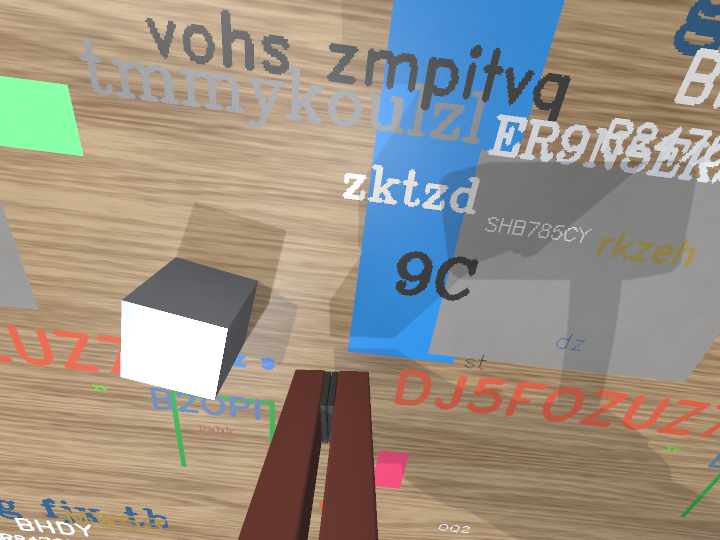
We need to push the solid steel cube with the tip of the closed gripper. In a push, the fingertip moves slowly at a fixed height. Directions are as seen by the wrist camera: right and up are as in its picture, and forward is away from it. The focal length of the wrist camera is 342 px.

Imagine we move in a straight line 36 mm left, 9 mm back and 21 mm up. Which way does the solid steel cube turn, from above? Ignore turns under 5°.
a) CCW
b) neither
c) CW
a

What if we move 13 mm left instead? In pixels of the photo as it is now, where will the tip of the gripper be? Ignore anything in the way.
(292, 388)
